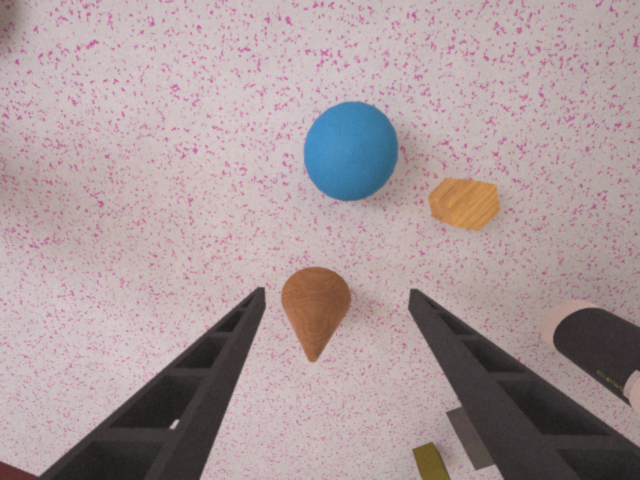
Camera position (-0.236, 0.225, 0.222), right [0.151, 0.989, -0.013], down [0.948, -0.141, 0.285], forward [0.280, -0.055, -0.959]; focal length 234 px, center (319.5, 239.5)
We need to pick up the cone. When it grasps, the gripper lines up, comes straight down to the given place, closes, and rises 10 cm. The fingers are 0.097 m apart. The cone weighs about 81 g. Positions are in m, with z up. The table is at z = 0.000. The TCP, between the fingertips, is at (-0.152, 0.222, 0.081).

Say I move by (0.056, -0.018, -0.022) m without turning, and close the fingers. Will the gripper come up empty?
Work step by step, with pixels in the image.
Open fingertips: (264, 345) and (380, 346)
Their height above the table: 0.060 m
Way in: clear.
The fingers overlap it by 0.023 m from their tips.
Width at the pads: 0.025 m
Once gripped, the pads press on it about 25° from head-on.
Weight: about 81 g
Center of mass: (315, 311), 0.006 m horizontally from the middle of where it's gripped
The pads can hold that.
Answer: No.

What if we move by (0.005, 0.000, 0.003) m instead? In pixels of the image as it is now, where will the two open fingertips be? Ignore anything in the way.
(265, 307) and (411, 308)

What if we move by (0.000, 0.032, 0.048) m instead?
(306, 342) and (513, 344)
